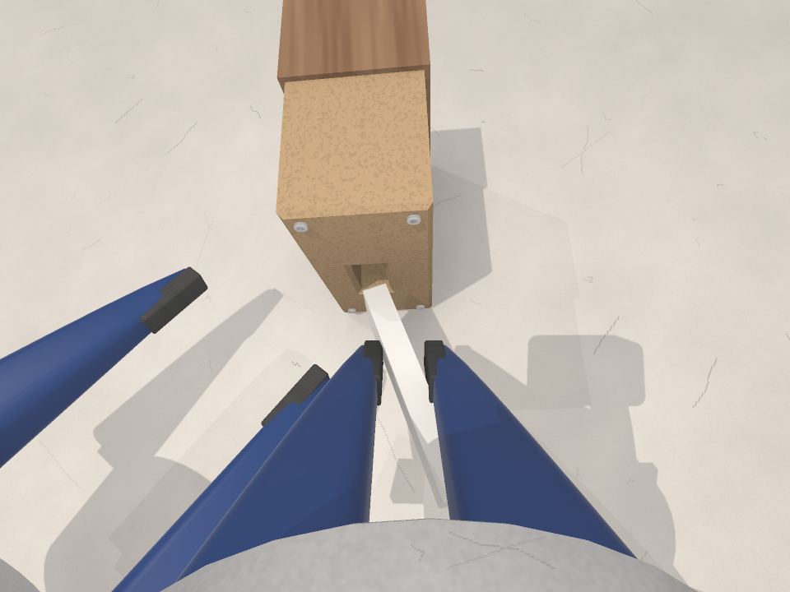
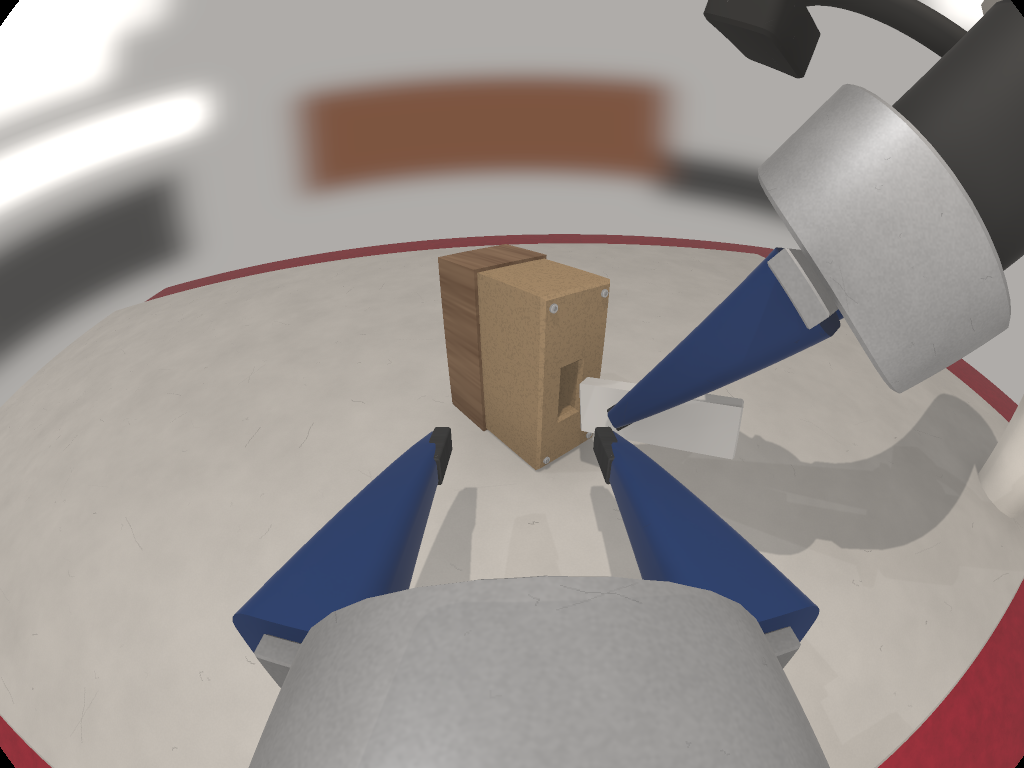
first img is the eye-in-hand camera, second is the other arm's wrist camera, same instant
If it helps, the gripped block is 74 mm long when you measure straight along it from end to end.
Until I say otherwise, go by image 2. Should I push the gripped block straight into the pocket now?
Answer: Not yet. Swing the gripped block's rear end 20 deg down in the image and 8 deg closer to the camera, pivoting on its tip. Twist it 5 deg counterclockwise, as seen from its rear end. Move the gripped block 2.0 mm up in the image and 3.5 mm closer to the camera. Then slide it straight in.
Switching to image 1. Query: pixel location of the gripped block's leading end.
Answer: [376, 302]
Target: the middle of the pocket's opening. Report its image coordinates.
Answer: [371, 280]
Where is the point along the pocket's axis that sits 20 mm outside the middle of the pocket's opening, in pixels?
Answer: [372, 330]
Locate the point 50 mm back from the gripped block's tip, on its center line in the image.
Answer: [424, 424]
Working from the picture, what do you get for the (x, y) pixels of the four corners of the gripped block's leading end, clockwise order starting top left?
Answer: [364, 289], [383, 283], [386, 313], [369, 318]
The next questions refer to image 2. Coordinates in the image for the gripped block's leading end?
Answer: [583, 403]
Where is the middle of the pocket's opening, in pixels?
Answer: [570, 391]
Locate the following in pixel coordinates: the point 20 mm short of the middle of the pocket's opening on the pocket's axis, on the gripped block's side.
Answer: [601, 409]
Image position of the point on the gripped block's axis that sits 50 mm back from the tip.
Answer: [685, 420]
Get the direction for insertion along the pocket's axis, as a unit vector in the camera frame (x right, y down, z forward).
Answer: [-0.62, -0.42, 0.66]
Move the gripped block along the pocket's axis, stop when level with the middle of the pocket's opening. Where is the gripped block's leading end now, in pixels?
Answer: [571, 396]
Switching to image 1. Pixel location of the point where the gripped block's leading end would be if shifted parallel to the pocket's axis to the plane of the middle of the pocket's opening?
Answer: [375, 283]
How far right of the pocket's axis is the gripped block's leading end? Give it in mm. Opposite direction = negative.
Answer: 1.7
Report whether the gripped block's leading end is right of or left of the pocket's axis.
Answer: Right
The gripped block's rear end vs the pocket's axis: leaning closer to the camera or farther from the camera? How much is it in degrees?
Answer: Closer, 13 deg
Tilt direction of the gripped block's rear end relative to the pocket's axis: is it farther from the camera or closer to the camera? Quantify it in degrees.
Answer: Closer, 13 deg
